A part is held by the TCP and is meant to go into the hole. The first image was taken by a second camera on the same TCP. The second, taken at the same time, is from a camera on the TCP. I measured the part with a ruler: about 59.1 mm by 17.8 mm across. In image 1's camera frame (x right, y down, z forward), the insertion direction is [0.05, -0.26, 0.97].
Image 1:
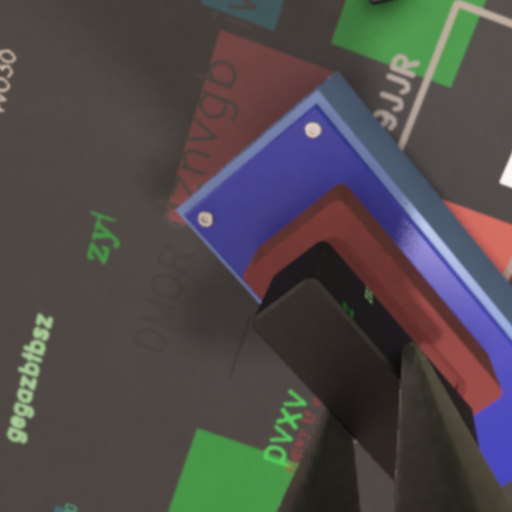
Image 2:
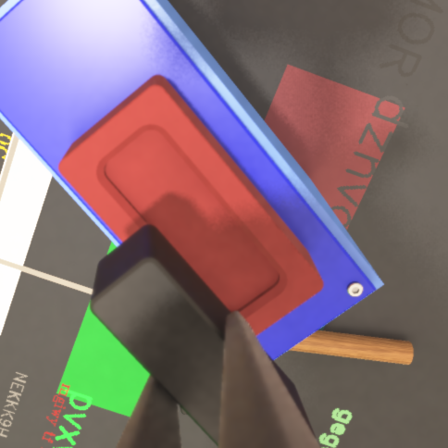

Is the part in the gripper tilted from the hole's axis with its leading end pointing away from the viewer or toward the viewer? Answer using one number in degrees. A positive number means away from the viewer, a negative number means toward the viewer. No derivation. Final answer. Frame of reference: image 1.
-2
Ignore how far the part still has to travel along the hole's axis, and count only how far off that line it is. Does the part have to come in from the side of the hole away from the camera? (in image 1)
No
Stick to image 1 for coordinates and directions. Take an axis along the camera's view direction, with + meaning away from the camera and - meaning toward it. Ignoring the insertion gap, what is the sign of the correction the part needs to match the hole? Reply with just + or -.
+
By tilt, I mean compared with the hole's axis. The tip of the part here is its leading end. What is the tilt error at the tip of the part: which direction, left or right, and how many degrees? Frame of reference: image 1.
Right, 2°
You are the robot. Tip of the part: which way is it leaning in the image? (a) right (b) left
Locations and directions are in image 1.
a
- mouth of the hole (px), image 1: (374, 336)
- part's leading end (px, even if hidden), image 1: (374, 346)
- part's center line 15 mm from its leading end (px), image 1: (371, 379)
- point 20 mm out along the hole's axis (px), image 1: (375, 368)
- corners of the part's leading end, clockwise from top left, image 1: (272, 279), (324, 240), (472, 411), (420, 444)
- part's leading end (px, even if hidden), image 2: (199, 328)
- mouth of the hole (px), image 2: (193, 228)
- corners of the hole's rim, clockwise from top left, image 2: (97, 170), (152, 125), (285, 282), (231, 321)
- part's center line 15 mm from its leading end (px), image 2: (204, 359)
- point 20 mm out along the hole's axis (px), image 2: (195, 255)
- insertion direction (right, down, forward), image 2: [0.03, -0.29, 0.96]
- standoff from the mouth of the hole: 34.2 mm
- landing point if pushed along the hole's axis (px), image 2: (195, 270)
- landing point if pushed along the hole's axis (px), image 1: (373, 294)
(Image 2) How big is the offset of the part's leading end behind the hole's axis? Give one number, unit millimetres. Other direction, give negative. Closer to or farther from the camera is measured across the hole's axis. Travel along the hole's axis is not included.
13.6
